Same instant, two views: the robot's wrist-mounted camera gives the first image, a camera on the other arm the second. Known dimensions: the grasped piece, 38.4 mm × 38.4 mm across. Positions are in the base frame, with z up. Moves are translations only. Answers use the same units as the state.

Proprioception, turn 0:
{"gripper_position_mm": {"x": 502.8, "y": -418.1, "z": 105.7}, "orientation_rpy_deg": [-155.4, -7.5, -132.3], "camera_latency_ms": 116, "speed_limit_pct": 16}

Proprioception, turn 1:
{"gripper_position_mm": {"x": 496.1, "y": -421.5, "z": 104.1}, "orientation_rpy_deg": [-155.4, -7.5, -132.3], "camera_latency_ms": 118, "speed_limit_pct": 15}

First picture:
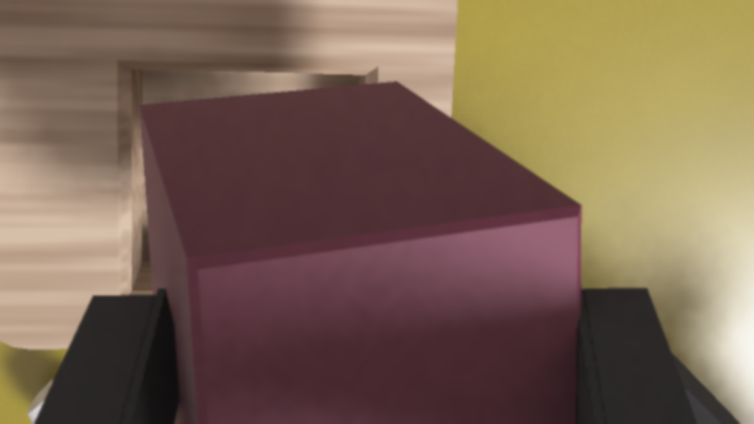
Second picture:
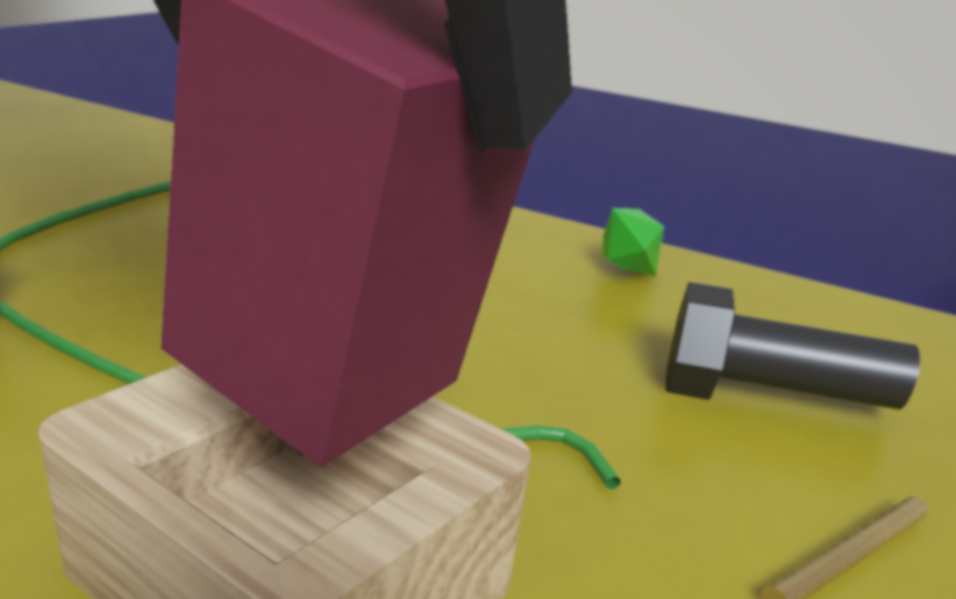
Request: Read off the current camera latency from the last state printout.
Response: 118 ms
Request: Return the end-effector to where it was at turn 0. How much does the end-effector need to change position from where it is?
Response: {"x": 6.7, "y": 3.4, "z": 1.6}
